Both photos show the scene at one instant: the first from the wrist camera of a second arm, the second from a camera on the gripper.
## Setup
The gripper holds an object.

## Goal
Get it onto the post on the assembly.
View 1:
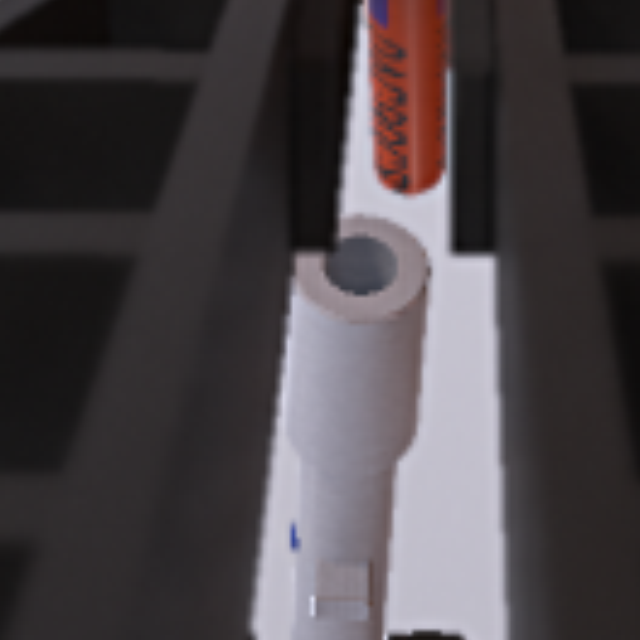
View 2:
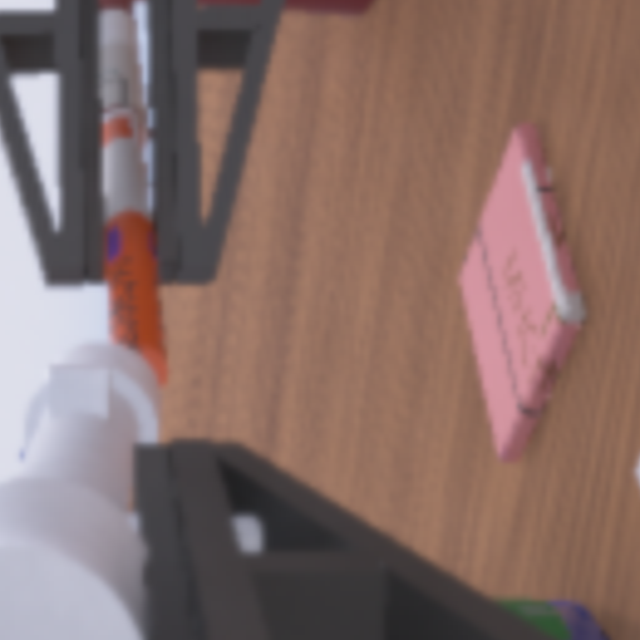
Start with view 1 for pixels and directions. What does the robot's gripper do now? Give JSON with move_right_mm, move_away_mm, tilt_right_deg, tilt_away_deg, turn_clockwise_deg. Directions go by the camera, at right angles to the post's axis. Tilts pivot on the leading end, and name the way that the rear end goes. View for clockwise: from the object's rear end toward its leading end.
{"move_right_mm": 3.8, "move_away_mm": 2.5, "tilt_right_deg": 4, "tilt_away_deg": 19, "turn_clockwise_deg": 0}
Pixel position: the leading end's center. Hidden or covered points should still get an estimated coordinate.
(360, 264)
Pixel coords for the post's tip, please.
(409, 161)
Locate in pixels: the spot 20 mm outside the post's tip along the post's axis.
(412, 284)
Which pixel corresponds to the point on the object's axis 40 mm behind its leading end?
(338, 621)
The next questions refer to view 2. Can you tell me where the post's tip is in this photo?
(139, 372)
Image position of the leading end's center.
(100, 401)
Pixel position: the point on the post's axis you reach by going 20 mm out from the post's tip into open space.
(148, 484)
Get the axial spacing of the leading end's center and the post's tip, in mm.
10.6 mm
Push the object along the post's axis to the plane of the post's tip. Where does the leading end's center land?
(98, 346)
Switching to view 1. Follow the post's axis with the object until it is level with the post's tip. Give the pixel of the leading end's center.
(356, 197)
